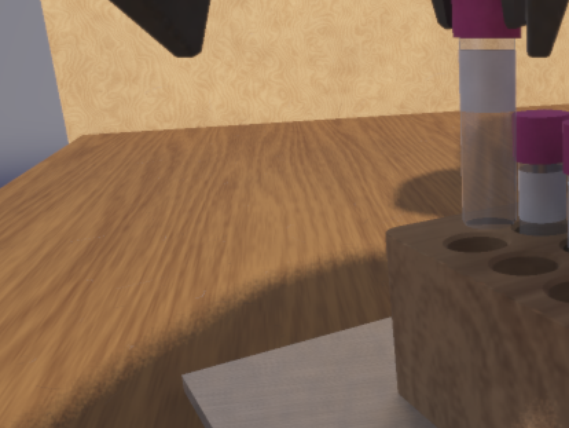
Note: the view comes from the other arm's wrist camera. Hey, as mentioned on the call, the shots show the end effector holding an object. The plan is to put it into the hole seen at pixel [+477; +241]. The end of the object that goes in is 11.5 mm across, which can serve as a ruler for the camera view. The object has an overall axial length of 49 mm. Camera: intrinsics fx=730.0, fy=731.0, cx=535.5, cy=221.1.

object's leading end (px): (489, 223)
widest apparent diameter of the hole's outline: 61 px
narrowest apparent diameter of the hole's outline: 18 px
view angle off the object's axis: 76°
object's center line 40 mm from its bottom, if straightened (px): (482, 30)
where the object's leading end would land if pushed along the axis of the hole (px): (490, 254)
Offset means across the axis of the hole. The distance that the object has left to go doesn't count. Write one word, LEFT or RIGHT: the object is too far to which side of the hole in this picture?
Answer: RIGHT
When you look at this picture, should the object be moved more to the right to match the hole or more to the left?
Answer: left
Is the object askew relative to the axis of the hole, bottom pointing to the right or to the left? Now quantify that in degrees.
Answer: left, 1°
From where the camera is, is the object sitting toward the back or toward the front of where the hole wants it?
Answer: front
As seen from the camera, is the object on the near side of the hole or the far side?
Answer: near
